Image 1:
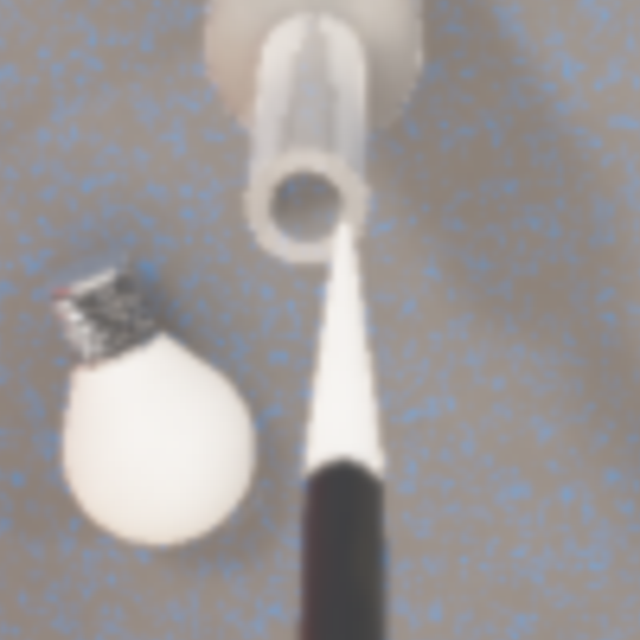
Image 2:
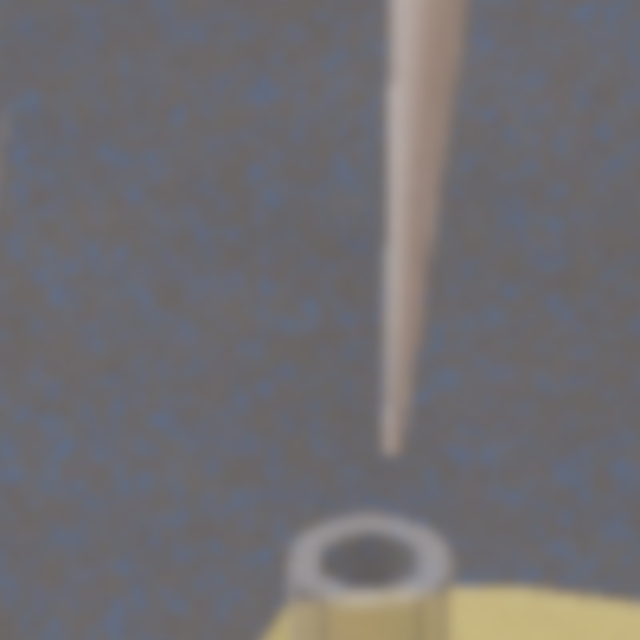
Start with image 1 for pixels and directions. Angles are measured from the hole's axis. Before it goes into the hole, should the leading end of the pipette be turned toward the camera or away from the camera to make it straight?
away
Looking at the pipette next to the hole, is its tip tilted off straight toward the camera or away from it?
Its tip is tilted off toward the camera.
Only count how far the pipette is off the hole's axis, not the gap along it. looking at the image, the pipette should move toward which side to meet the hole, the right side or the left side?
the left side
